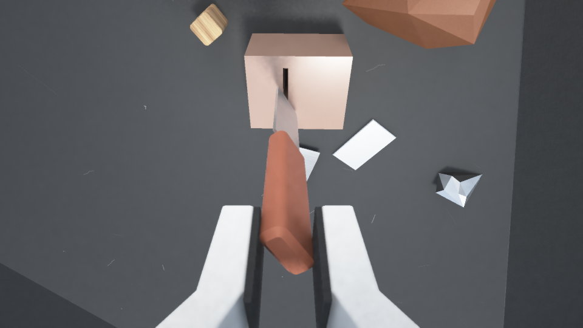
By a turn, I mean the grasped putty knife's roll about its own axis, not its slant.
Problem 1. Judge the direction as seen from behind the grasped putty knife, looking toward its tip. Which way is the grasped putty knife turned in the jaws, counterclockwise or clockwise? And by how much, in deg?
counterclockwise, 31.6°
